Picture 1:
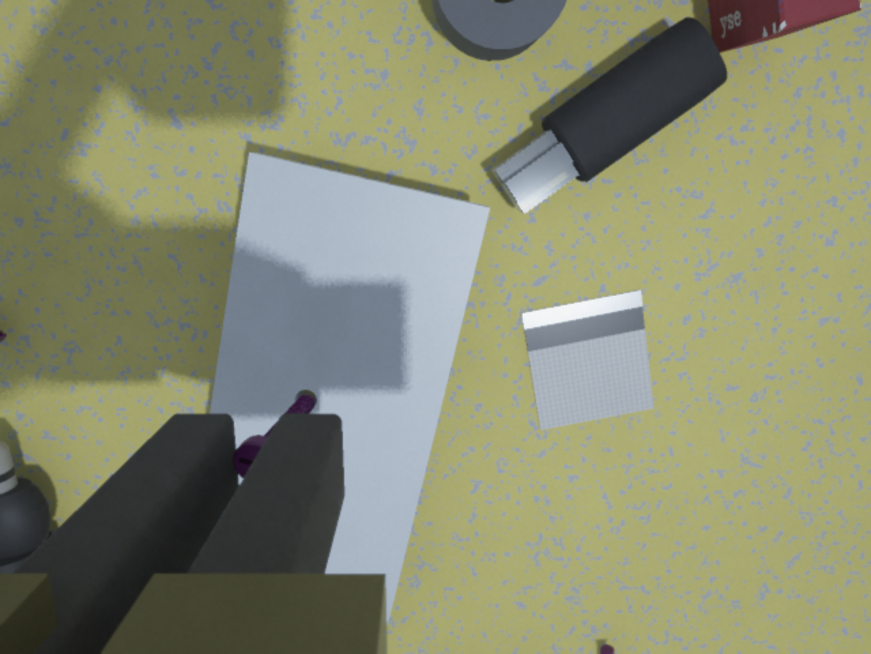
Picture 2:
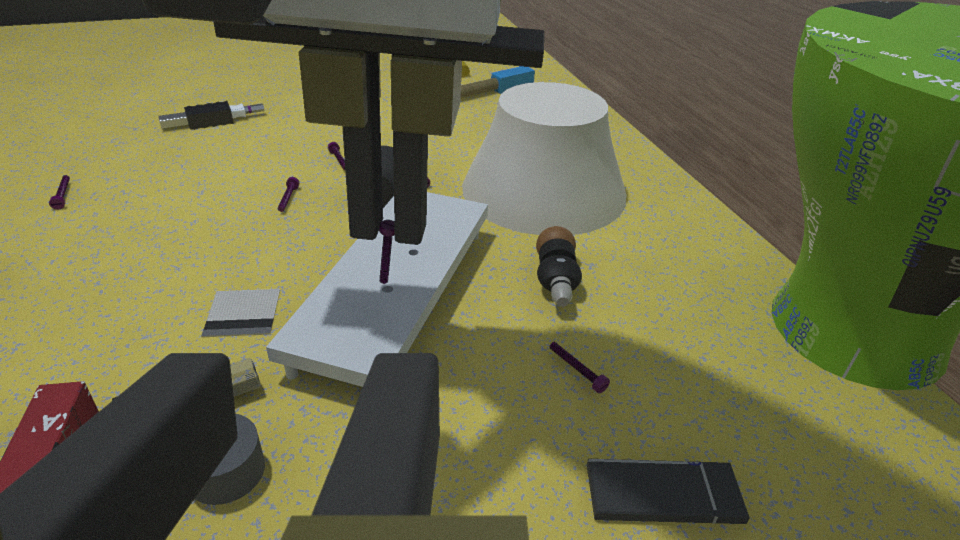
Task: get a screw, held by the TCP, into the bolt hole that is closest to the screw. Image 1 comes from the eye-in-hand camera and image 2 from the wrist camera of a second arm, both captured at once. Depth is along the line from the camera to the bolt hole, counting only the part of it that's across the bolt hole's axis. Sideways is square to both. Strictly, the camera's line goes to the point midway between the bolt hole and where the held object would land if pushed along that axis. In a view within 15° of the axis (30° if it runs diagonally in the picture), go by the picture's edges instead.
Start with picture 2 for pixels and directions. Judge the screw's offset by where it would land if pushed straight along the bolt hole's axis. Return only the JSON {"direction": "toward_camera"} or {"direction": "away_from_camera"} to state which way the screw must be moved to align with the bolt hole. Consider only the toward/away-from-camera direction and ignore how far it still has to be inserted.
{"direction": "away_from_camera"}
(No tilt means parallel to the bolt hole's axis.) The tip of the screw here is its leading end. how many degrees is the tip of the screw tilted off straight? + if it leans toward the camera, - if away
-3°
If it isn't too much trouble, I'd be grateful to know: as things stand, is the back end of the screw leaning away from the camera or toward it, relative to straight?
Toward
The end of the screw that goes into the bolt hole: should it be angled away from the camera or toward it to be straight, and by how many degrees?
Toward the camera, 3°
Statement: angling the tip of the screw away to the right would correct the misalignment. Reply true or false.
true
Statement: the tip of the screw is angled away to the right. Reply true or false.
false
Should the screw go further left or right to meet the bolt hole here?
right
